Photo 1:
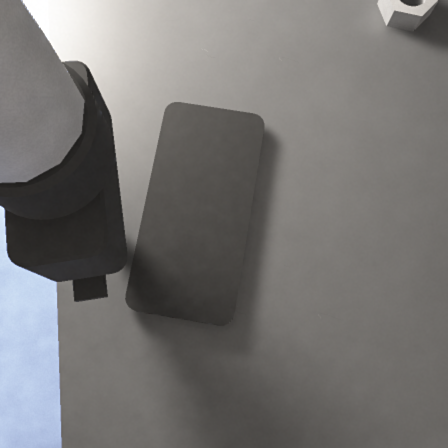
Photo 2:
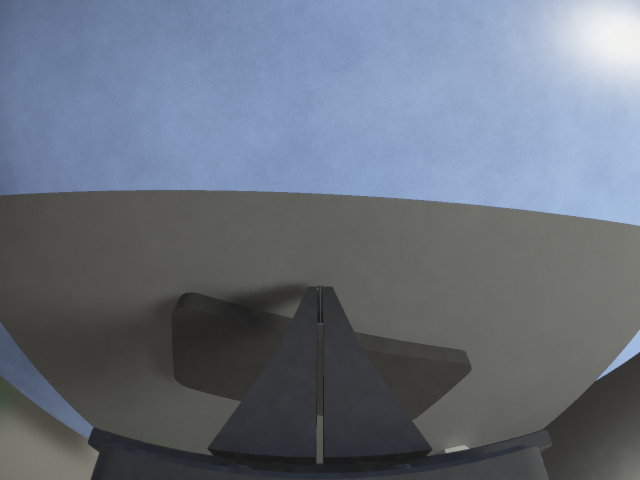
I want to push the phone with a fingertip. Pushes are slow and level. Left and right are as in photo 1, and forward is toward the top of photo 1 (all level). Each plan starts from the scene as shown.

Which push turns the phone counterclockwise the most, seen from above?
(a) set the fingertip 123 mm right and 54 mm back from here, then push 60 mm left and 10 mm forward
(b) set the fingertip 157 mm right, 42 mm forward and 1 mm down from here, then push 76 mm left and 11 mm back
(b)
